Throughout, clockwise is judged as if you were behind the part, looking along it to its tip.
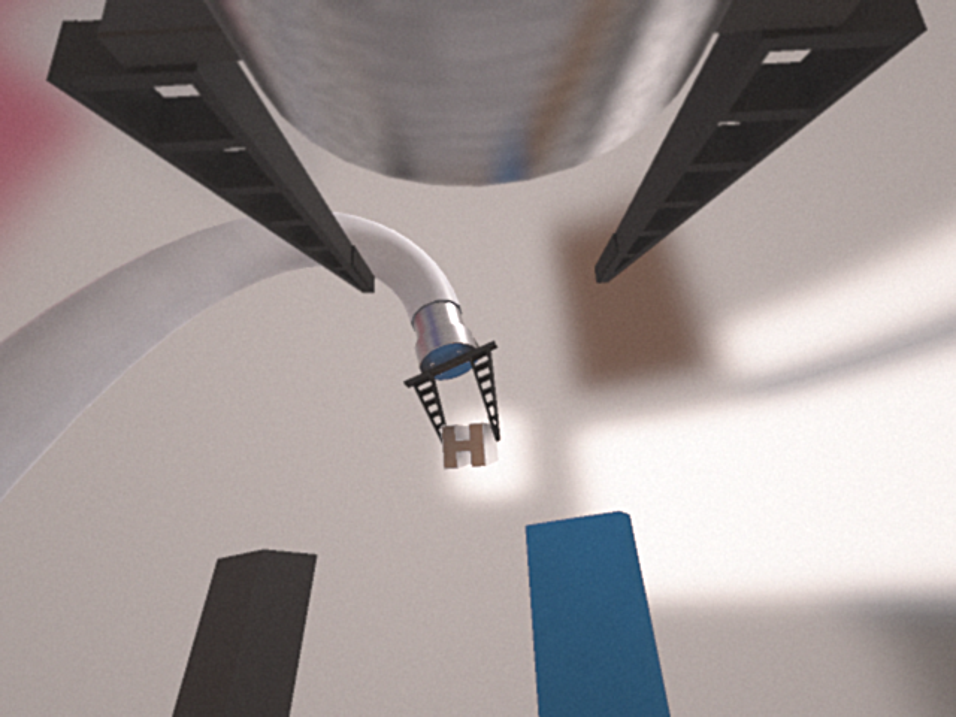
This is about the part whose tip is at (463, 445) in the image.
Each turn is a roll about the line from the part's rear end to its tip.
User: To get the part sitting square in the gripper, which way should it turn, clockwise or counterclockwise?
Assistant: clockwise

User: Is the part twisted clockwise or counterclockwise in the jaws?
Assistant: counterclockwise
